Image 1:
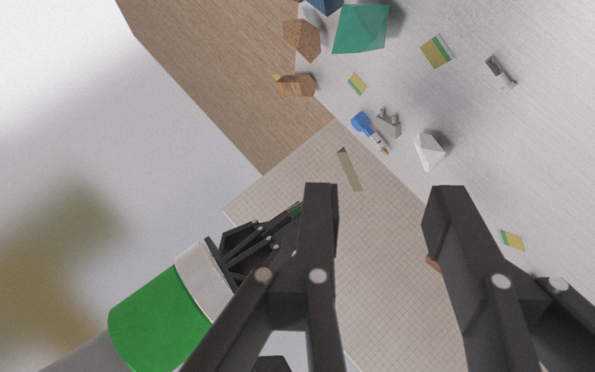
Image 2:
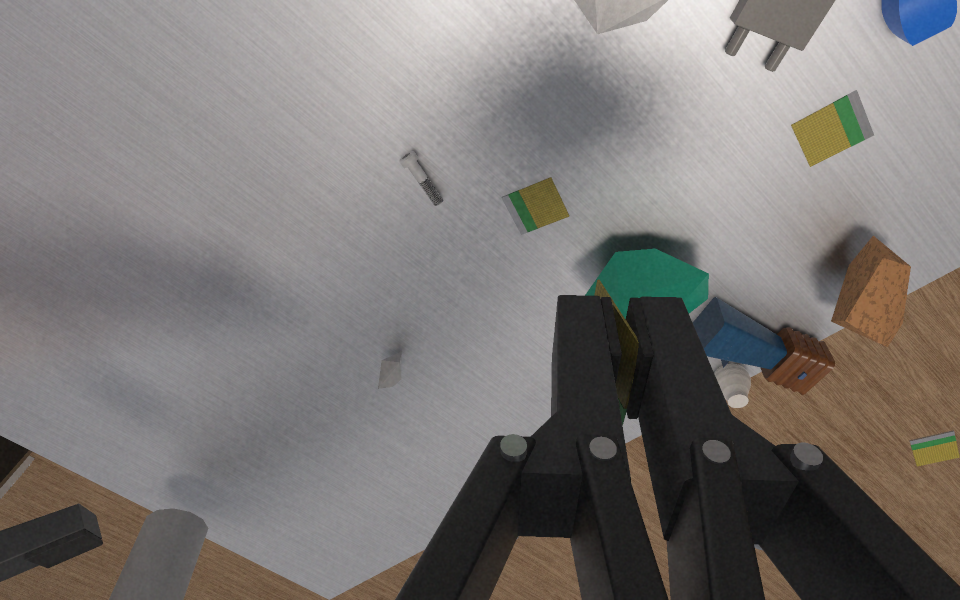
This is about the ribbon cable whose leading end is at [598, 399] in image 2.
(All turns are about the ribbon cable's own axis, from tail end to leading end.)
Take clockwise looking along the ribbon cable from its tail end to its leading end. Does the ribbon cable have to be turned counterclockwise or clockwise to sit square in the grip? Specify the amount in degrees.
Clockwise, 15 deg

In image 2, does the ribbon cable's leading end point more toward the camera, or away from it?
Away

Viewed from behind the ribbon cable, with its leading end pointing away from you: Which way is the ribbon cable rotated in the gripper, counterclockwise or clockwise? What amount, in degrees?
Counterclockwise, 15 deg

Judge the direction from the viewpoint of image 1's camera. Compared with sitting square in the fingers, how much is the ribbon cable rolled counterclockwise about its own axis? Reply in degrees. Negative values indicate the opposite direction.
-15
